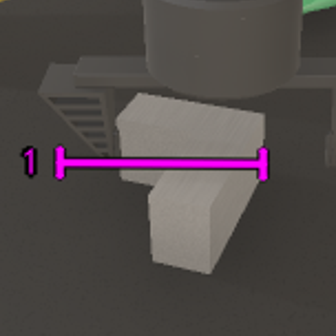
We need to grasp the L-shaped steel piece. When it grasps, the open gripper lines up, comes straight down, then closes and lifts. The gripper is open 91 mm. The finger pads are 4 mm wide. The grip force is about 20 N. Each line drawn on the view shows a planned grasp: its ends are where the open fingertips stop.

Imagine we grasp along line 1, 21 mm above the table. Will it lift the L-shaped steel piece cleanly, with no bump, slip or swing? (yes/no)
yes
